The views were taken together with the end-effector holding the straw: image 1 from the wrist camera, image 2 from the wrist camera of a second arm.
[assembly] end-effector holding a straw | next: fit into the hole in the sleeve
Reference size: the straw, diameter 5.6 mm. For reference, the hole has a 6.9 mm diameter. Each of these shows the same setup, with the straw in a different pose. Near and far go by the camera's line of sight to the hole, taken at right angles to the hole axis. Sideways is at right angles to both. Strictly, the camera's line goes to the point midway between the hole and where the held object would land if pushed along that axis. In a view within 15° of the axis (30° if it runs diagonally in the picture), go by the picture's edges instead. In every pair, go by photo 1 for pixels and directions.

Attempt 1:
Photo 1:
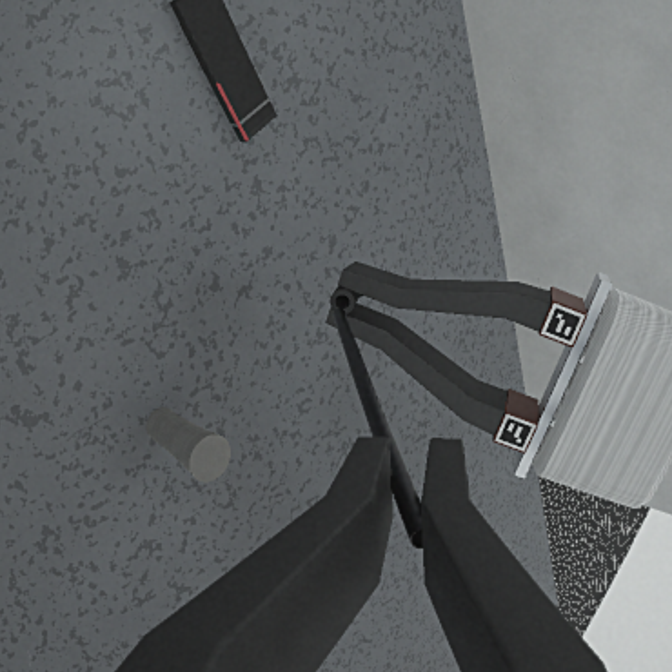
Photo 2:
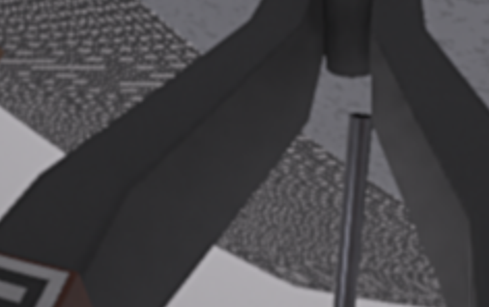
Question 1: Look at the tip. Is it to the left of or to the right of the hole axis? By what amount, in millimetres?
0.7 mm right
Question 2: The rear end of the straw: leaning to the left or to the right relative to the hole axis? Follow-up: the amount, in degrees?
16.5° right
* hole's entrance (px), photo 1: (342, 301)
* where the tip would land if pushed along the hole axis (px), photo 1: (344, 306)
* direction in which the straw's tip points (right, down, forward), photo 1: [-0.33, -0.28, 0.90]
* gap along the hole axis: 11.8 mm

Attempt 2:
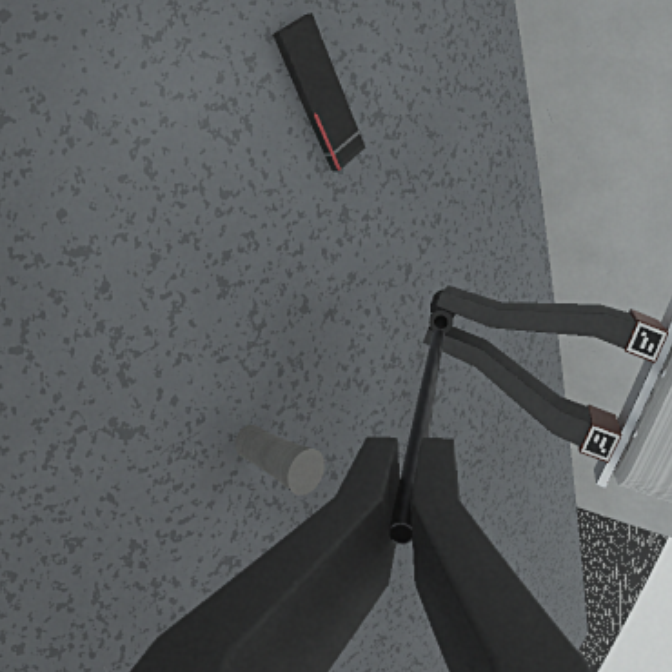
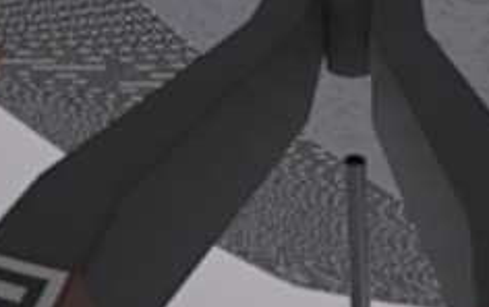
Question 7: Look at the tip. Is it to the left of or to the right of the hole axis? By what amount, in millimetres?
0.0 mm
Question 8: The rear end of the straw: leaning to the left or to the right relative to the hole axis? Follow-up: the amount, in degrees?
0.0°
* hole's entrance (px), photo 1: (441, 322)
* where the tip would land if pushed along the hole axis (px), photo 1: (441, 322)
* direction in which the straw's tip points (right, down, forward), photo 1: [-0.04, -0.21, 0.98]
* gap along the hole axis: 24.9 mm

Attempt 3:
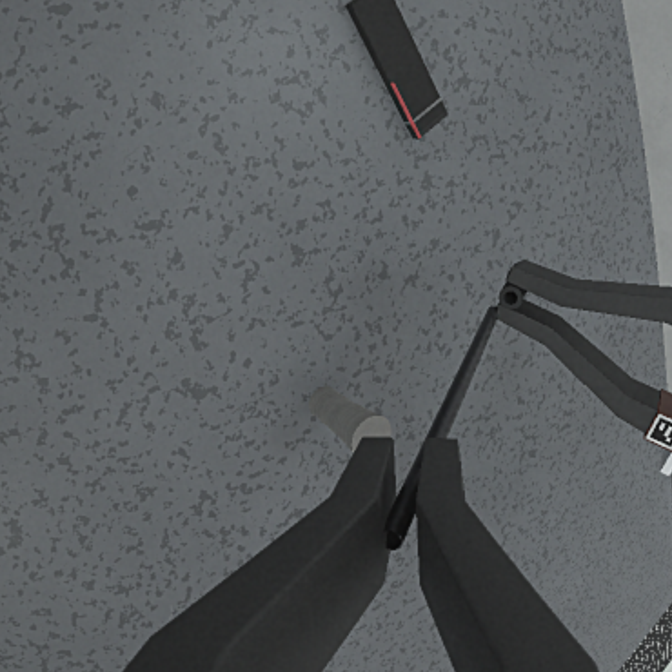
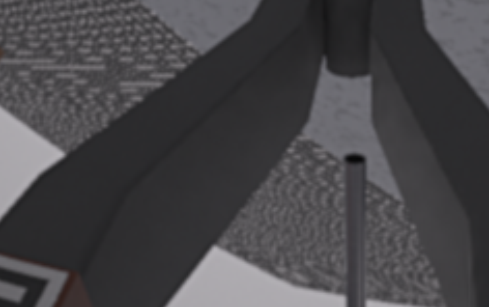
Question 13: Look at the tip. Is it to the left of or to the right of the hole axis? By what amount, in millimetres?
3.9 mm left
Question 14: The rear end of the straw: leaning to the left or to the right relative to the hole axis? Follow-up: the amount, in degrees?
1.9° right
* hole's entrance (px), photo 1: (510, 298)
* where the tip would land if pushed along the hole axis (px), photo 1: (503, 294)
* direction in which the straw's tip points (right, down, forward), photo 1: [0.13, -0.28, 0.95]
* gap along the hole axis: 27.2 mm

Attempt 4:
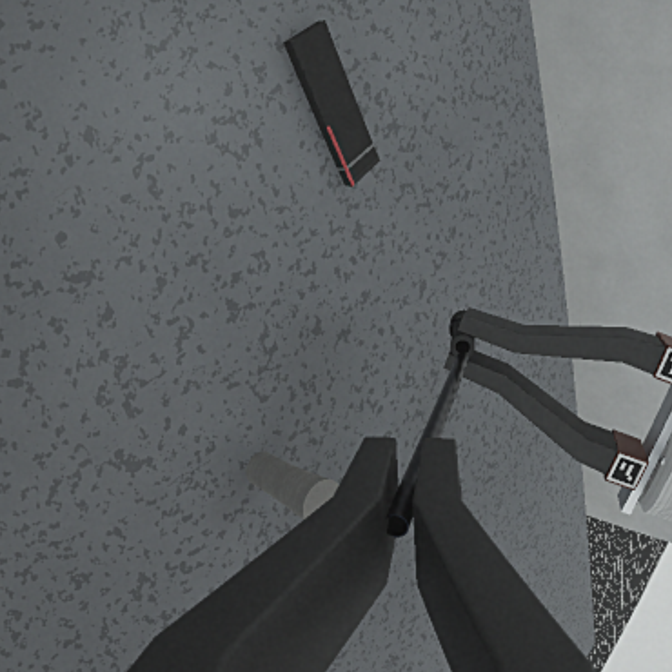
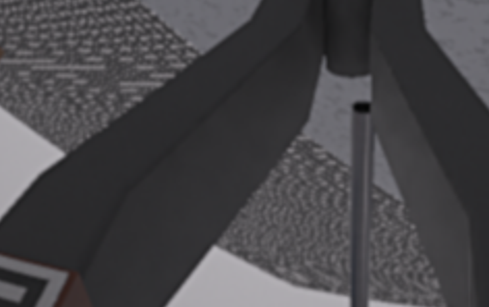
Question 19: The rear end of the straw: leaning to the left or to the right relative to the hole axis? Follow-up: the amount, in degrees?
4.4° left
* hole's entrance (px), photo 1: (462, 347)
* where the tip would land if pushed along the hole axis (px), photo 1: (462, 352)
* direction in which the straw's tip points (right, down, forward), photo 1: [0.04, -0.13, 0.99]
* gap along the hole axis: 9.9 mm

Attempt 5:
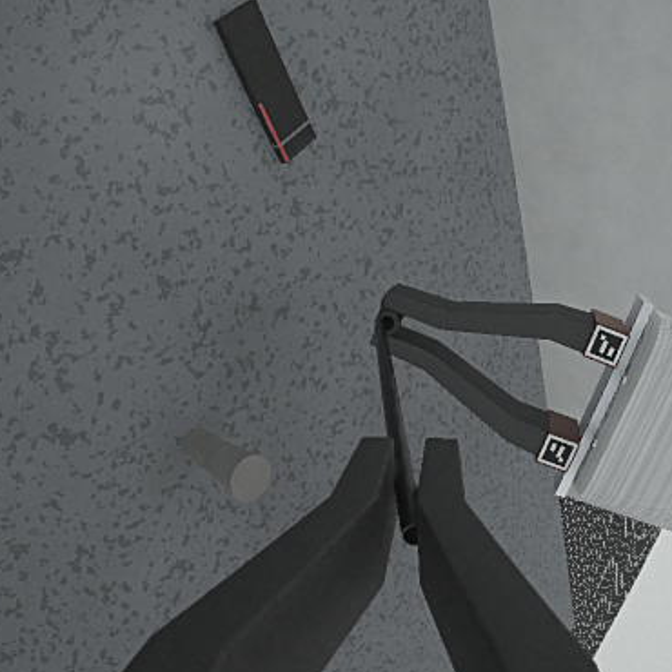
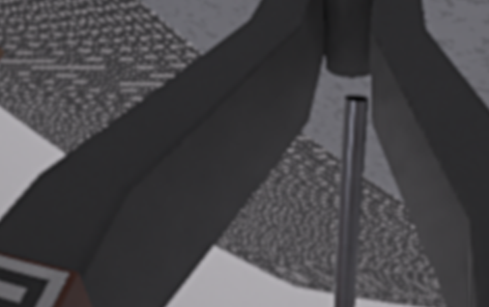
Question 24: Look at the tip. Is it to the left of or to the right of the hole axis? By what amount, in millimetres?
1.8 mm left
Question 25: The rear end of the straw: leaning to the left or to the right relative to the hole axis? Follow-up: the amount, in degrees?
9.1° right
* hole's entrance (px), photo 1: (387, 323)
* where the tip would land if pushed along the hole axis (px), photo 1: (382, 323)
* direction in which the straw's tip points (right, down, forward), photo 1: [-0.21, -0.23, 0.95]
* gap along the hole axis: 9.1 mm
